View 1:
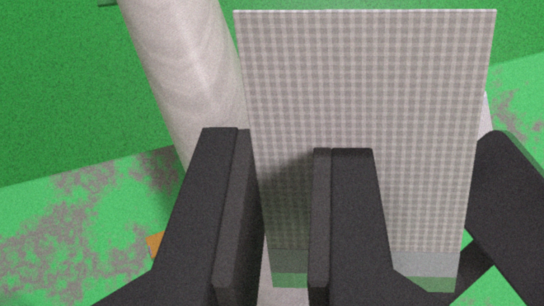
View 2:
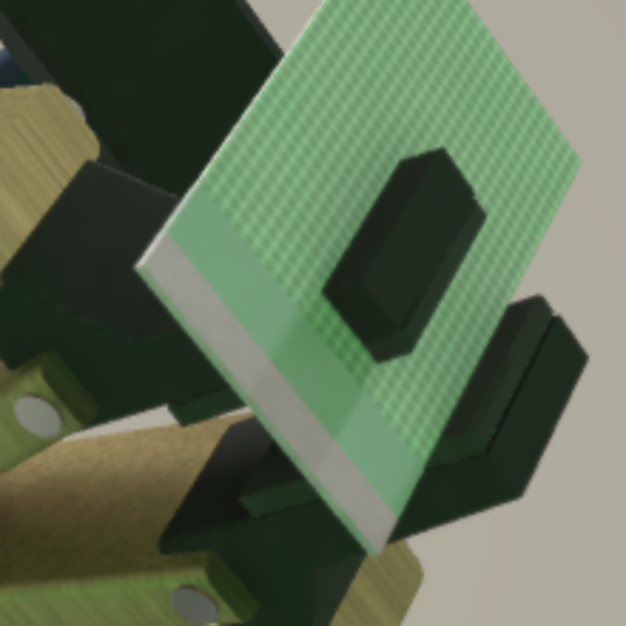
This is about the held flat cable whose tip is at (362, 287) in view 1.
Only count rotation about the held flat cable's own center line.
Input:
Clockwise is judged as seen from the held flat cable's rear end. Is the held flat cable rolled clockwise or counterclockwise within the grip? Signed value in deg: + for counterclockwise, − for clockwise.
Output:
-2

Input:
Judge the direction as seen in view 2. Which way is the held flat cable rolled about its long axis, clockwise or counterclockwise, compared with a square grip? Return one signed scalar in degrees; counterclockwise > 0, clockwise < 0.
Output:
2

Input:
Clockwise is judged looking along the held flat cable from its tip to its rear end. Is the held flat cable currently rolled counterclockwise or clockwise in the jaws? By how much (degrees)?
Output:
counterclockwise, 2°
